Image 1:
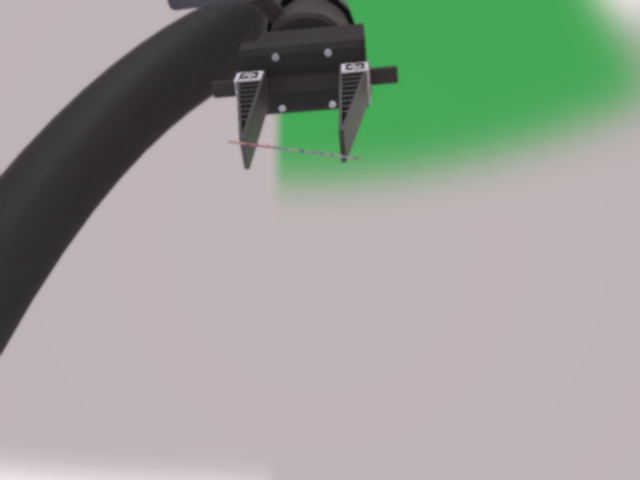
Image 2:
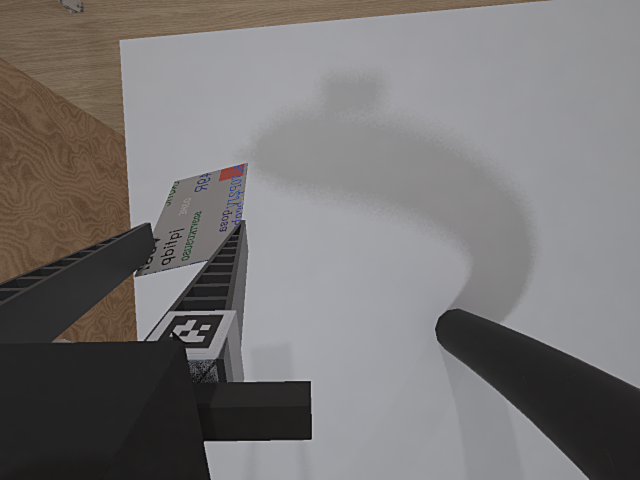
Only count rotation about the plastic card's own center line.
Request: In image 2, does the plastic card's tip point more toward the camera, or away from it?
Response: Away
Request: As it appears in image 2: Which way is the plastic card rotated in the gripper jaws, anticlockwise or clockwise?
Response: Anticlockwise
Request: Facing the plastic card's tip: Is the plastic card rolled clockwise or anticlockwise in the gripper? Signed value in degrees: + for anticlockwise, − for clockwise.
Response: -12
